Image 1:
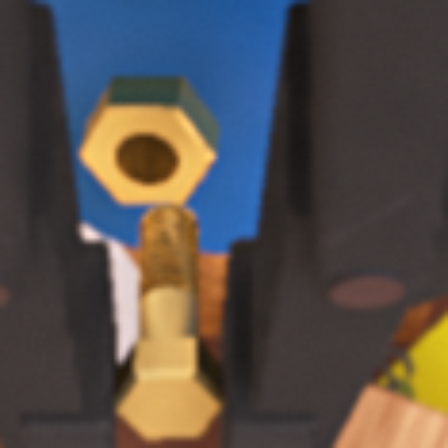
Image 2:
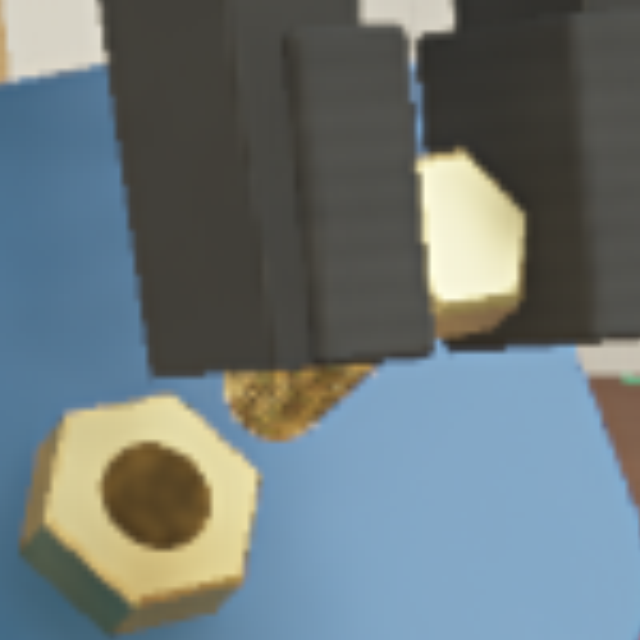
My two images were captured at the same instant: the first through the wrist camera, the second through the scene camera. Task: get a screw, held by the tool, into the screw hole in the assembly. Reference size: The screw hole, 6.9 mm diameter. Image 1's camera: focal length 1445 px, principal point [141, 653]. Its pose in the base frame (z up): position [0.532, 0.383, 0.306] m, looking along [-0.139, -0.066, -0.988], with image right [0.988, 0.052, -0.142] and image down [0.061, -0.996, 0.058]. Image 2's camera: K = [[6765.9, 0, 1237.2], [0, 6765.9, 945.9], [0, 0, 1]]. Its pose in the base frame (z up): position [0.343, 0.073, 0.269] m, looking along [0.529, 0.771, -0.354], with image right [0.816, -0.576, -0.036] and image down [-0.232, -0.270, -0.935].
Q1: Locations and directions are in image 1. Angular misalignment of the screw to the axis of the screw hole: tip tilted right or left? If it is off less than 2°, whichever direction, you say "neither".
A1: left
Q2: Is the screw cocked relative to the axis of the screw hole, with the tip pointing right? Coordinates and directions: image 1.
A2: no
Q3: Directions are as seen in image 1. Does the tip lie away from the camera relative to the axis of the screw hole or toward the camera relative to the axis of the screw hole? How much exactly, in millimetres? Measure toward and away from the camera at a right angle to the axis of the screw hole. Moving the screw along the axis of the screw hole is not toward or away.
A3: toward, 1.8 mm
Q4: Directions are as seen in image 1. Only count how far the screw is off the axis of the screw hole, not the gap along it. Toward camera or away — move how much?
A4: 1.8 mm away from the camera.
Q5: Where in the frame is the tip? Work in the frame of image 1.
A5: [169, 225]
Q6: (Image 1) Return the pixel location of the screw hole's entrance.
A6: [146, 159]
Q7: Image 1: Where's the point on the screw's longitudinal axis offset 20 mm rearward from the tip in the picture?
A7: [169, 376]
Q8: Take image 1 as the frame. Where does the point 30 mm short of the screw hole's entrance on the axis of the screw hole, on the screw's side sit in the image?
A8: [107, 373]
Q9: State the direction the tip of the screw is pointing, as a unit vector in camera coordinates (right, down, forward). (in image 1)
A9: [0.01, -0.86, 0.51]
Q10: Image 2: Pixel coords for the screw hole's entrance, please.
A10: [156, 496]
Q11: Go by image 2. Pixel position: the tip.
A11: [268, 397]
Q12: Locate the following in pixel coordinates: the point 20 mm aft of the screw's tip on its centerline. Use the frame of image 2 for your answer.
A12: [424, 257]
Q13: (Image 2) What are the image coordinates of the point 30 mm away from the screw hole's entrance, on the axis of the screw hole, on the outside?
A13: [328, 294]
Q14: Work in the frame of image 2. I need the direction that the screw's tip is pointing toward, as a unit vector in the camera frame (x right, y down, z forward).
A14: [-0.54, 0.33, 0.77]
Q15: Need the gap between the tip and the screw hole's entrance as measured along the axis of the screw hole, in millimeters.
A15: 11.0 mm
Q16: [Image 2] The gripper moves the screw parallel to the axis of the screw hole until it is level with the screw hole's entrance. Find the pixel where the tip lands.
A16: [206, 468]
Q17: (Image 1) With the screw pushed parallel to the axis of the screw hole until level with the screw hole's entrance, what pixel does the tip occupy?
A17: [181, 152]
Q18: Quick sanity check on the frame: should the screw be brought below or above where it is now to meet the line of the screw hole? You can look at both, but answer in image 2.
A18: Below
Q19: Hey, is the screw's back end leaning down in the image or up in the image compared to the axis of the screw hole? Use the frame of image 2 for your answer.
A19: up
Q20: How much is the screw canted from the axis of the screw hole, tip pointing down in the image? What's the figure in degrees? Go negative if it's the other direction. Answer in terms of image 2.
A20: 2
